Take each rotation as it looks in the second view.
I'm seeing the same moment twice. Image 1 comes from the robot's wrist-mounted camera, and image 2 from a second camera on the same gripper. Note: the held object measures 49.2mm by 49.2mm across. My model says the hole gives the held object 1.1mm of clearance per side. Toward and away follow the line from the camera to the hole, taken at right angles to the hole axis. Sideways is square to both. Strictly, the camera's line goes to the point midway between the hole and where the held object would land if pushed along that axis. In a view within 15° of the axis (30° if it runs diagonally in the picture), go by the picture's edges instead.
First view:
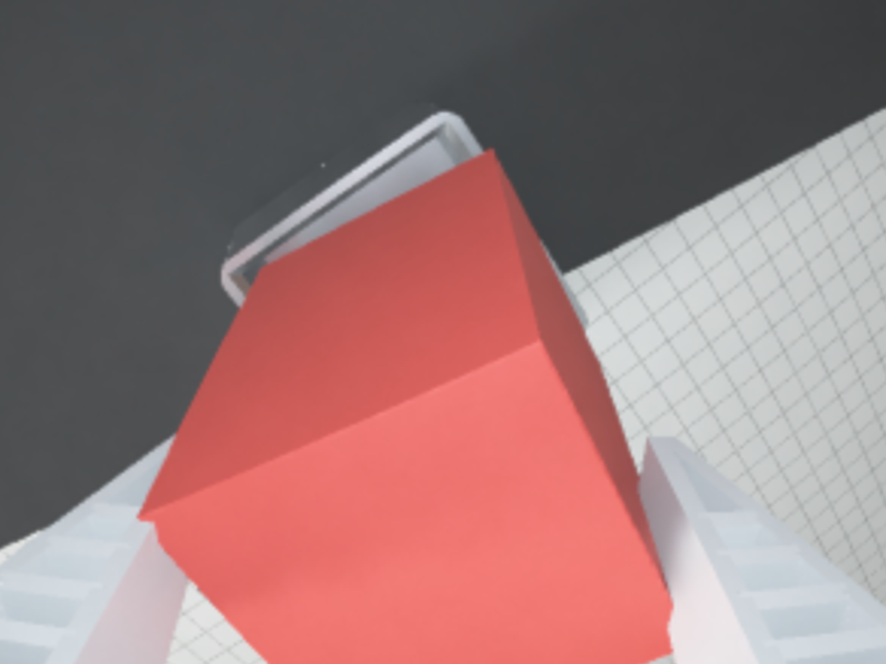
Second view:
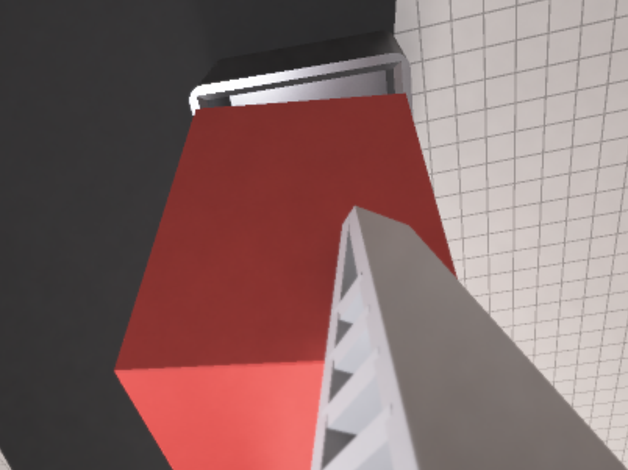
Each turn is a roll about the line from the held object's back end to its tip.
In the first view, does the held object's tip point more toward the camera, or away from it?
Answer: away
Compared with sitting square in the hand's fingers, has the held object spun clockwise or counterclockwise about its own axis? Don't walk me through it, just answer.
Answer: counterclockwise
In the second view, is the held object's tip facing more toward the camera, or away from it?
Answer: away
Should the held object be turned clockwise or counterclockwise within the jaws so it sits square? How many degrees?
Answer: 28° clockwise
